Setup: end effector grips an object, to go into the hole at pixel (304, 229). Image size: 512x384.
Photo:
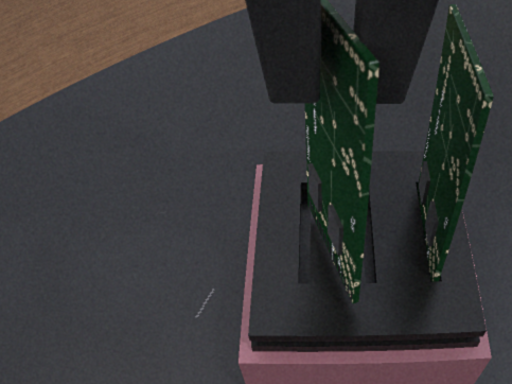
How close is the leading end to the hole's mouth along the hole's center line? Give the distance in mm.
4 mm

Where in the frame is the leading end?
(331, 251)

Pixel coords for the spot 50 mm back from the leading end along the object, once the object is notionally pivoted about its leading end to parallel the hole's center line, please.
(335, 91)

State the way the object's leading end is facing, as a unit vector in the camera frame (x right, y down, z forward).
[0.01, 0.68, 0.73]

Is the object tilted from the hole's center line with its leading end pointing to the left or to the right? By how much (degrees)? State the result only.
0°

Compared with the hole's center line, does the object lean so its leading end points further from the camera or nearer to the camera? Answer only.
nearer

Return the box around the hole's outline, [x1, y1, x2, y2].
[298, 182, 310, 283]

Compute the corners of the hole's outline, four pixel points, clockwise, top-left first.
(300, 182), (310, 182), (309, 283), (298, 283)

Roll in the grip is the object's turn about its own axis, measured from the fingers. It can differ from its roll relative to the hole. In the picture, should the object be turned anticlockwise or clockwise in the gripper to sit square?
clockwise

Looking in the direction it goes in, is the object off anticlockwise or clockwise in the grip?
anticlockwise

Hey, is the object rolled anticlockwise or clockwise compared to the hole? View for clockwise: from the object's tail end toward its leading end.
anticlockwise

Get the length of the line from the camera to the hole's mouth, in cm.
14.4 cm

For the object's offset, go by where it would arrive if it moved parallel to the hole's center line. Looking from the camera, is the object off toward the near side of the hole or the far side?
Near side

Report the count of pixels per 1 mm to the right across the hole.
3.7
